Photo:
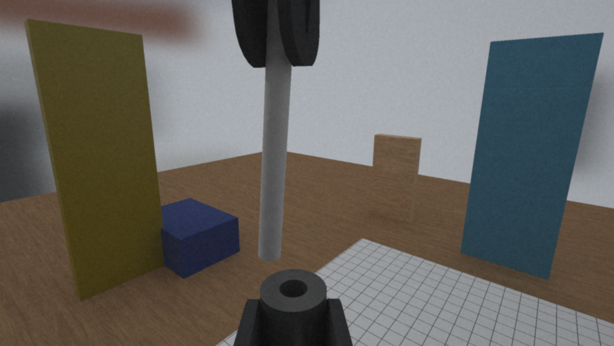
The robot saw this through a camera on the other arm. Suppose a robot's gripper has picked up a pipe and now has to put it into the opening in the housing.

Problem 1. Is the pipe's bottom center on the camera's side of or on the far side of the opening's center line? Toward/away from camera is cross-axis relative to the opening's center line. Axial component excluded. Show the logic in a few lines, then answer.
Bottom at (269, 254), opening at (293, 288)
Gap along the axis ≈ 1.0 mm
Pushed straight in, it lands at (269, 257)
Its miss has a component of 31.2 px away from the camera
Scale that way ≈ 2.0 px/mm
Offset = 31.2 / 2.0 = 15.6 mm
So: Far side

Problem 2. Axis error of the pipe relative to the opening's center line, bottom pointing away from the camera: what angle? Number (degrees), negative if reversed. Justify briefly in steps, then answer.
If it were straight, the pipe would be seen about 60° from end-on
It's seen about 59° from end-on
Its upper end leans 60 - 59 = 1° towards the camera, so its bottom points away from the camera
So: +1

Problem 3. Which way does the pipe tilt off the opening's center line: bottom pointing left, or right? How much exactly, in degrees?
4° left

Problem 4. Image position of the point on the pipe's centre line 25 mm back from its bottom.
(273, 178)

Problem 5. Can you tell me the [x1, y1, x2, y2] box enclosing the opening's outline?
[279, 279, 307, 297]

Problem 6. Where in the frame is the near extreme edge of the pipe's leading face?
(269, 261)
